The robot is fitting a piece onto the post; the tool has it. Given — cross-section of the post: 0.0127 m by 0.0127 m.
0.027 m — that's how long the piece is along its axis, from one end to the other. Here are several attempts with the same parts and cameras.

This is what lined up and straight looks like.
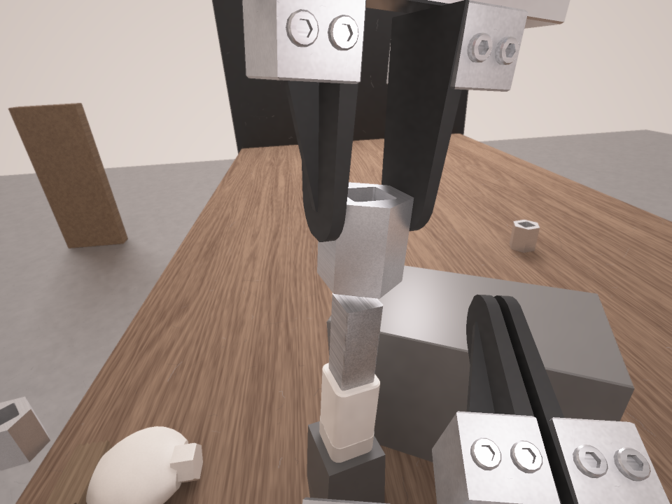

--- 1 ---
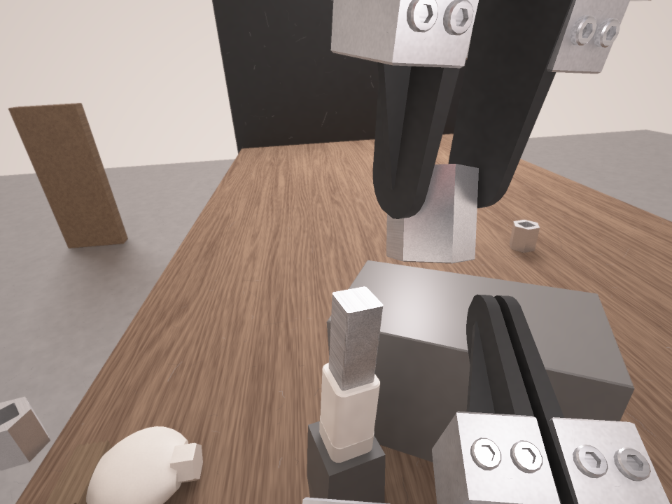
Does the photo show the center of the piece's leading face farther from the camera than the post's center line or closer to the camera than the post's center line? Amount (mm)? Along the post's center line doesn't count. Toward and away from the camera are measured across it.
5.8 mm farther

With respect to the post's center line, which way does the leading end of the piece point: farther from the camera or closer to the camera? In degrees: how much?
18 deg closer

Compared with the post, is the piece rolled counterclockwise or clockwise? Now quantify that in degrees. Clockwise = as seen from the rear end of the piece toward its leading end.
11 deg clockwise
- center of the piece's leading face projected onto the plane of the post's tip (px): (422, 299)
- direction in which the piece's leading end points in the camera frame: [0.00, 0.99, 0.10]

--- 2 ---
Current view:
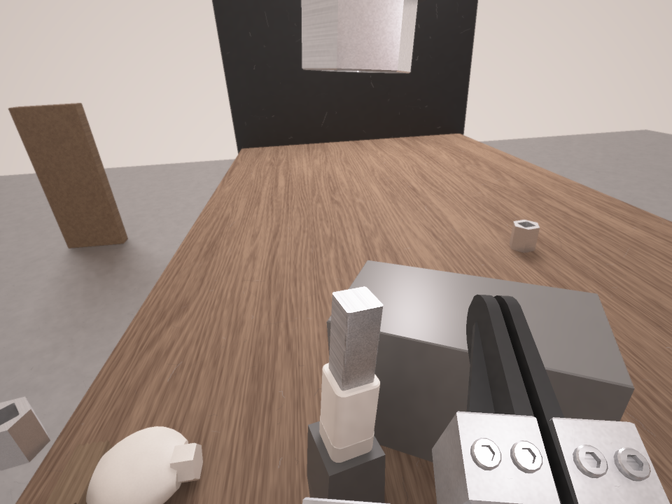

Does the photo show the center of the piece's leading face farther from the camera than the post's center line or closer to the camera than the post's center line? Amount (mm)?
2.0 mm closer

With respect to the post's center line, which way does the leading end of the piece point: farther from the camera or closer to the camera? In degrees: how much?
1 deg farther

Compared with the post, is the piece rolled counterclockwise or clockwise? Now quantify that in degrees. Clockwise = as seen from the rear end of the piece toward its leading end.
15 deg counterclockwise
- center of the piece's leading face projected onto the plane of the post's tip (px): (342, 301)
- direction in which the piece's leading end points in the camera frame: [-0.03, 0.90, 0.43]

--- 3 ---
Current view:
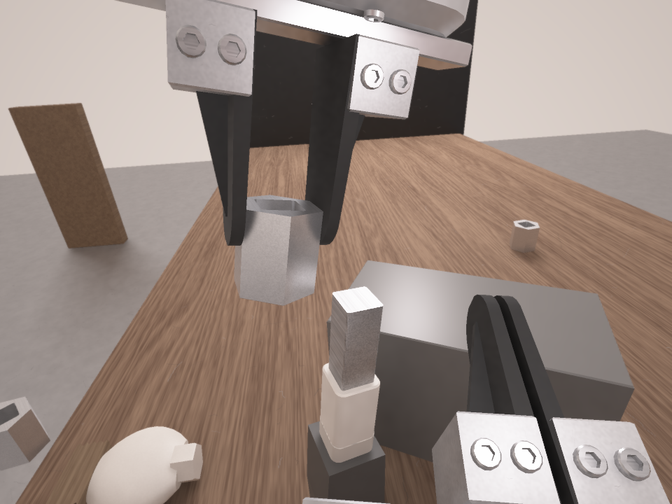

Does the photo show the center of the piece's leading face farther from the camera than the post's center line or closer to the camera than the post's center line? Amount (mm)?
2.6 mm farther

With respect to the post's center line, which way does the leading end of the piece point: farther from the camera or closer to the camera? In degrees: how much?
5 deg closer

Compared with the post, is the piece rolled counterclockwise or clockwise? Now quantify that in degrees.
2 deg clockwise
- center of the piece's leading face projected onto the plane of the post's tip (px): (273, 292)
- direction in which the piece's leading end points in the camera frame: [-0.12, 0.94, 0.33]

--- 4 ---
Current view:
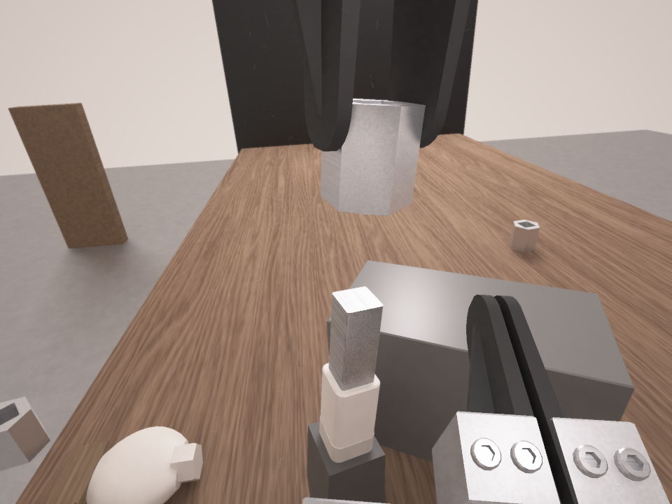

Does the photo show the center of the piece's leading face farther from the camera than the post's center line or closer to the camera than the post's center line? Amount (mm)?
3.0 mm farther

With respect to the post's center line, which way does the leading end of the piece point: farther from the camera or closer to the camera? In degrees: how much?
1 deg farther

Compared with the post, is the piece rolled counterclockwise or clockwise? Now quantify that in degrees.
0 deg
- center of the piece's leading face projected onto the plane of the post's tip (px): (357, 294)
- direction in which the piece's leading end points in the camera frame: [-0.05, 0.90, 0.43]

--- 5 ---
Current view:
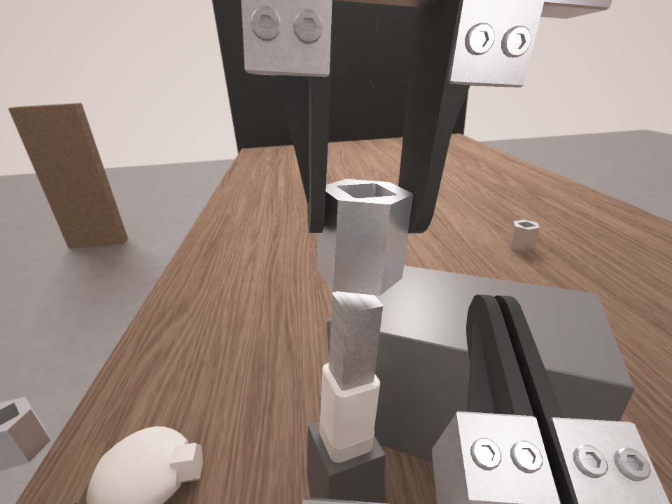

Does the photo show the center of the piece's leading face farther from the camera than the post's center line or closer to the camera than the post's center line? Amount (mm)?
0.1 mm closer

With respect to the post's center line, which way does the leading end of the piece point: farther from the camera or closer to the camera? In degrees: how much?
0 deg

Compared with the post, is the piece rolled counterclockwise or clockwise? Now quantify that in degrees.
0 deg
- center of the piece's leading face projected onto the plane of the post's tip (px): (357, 299)
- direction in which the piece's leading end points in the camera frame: [-0.05, 0.91, 0.42]

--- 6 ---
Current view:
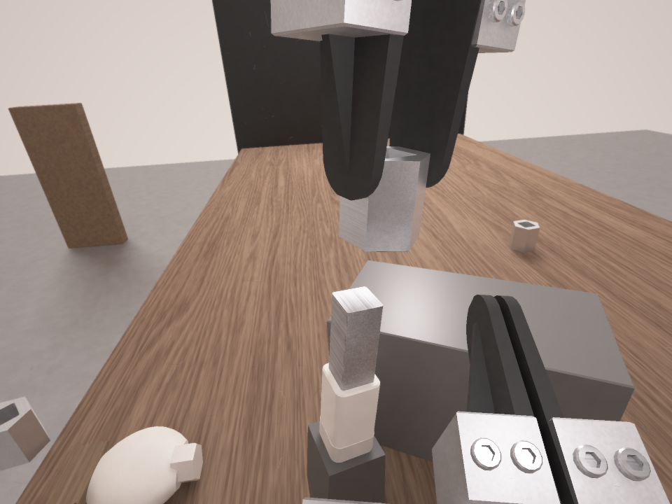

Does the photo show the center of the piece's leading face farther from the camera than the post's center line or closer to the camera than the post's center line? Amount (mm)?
10.7 mm farther

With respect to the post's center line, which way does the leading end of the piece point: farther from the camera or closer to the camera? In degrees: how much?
1 deg farther

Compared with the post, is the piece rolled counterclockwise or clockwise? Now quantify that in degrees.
12 deg counterclockwise
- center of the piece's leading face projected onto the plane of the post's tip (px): (374, 284)
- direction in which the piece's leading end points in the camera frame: [-0.03, 0.90, 0.43]

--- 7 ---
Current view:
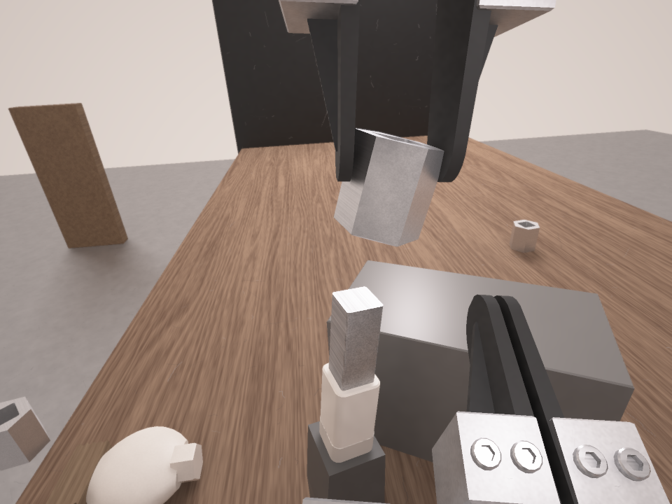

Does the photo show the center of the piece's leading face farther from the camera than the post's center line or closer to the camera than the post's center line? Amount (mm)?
4.4 mm farther

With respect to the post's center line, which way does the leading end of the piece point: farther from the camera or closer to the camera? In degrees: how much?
4 deg closer

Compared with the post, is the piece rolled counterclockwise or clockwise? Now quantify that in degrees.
1 deg clockwise
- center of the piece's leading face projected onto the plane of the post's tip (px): (369, 293)
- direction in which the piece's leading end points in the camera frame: [-0.22, 0.90, 0.37]
